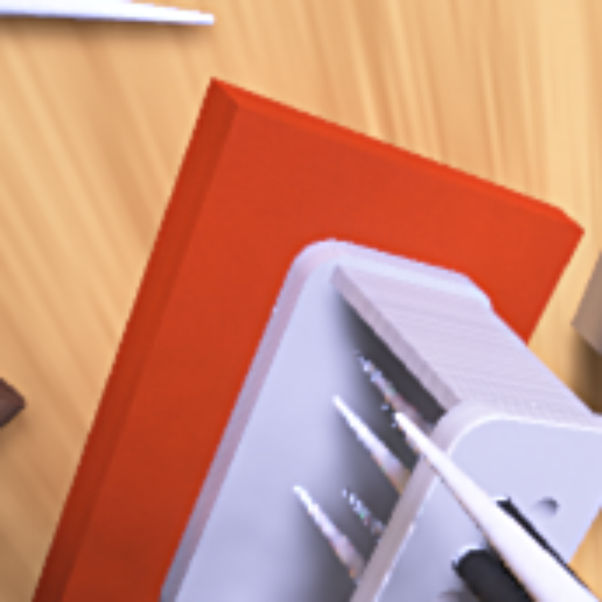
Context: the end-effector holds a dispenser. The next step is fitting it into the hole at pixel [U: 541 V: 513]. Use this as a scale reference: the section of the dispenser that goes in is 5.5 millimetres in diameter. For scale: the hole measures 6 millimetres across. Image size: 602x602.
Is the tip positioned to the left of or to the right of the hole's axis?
left

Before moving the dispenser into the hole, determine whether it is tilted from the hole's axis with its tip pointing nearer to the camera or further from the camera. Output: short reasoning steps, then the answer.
If it were straight, the dispenser would be seen about 46° from end-on
It's seen about 41° from end-on
Its rear end leans 46 - 41 = 5° nearer to the camera, so its tip points further from the camera
Final answer: further

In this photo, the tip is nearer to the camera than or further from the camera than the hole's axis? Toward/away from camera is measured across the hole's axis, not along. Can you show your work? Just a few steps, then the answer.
Tip at [397, 416], hole at [541, 513]
Gap along the axis ≈ 4.6 mm
Pushed straight in, it lands at [379, 394]
Its miss has a component of 190.6 px nearer to the camera
Scale that way ≈ 4.8 px/mm
Offset = 190.6 / 4.8 = 39.7 mm
Final answer: nearer

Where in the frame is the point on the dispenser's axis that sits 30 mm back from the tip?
[524, 557]
